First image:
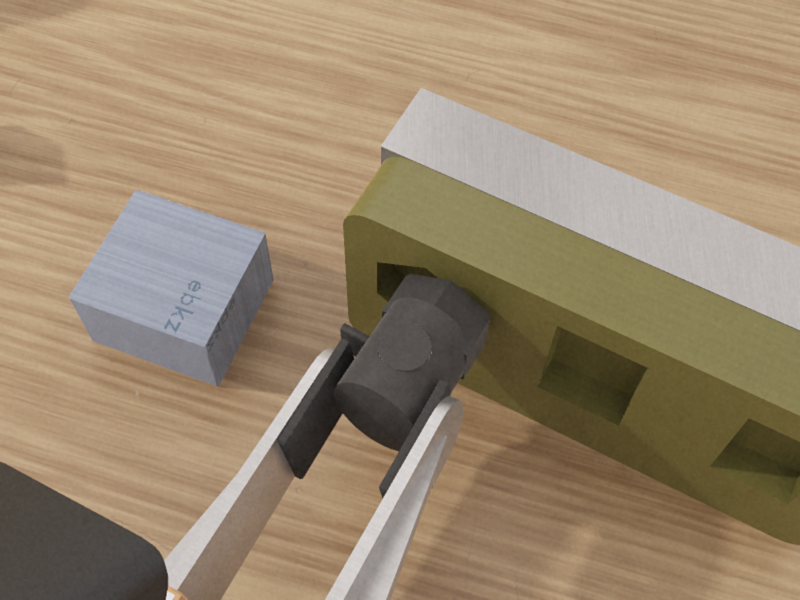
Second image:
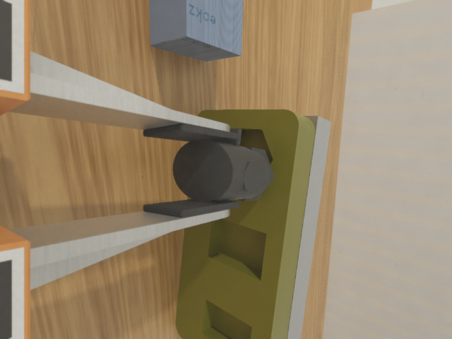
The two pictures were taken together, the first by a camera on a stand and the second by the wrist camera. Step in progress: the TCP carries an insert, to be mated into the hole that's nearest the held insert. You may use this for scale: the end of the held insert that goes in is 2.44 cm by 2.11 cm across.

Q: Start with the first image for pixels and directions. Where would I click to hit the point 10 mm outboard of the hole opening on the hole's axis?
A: (402, 333)
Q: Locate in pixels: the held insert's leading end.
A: (448, 306)
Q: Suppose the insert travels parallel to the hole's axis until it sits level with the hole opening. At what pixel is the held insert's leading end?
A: (451, 302)
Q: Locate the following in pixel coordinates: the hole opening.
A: (423, 299)
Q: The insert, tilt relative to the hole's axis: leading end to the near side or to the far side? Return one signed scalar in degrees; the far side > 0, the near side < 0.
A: -2
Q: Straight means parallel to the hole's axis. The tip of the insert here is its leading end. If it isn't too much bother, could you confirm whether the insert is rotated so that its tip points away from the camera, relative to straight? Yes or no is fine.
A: No
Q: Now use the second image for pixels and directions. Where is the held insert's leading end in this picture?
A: (250, 173)
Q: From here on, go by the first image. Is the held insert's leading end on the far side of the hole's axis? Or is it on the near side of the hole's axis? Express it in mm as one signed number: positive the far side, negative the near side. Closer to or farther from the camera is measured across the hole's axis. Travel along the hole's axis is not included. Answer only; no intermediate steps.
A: -6.2
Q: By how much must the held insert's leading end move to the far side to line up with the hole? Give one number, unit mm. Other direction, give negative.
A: 6.2
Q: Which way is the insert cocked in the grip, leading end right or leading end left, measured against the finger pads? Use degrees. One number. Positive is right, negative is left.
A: 2
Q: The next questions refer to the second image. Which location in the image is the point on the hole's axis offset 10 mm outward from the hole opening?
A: (231, 155)
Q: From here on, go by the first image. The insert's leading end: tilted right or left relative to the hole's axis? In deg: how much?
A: right, 2°
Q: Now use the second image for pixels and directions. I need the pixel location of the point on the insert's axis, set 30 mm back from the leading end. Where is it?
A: (202, 170)
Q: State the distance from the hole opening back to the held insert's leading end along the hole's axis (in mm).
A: 1.2 mm
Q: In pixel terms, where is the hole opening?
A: (245, 156)
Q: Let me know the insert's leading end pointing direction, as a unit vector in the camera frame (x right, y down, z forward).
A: [0.63, 0.04, 0.77]
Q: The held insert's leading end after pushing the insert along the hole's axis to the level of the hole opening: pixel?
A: (252, 173)
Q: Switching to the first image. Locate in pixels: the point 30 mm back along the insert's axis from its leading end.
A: (379, 412)
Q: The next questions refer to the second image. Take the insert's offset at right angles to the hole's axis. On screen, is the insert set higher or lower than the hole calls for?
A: lower
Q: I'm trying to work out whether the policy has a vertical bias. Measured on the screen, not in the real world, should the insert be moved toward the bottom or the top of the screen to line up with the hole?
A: Top
